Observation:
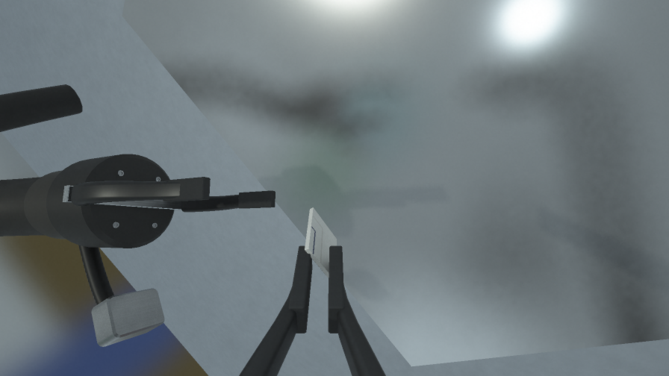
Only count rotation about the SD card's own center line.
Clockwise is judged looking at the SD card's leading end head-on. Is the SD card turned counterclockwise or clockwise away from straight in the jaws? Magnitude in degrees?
clockwise, 30.5°
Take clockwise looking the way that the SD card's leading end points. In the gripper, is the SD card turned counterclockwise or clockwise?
counterclockwise
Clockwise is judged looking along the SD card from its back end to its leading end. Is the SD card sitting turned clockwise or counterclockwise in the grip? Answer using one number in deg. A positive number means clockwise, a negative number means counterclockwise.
-30.5
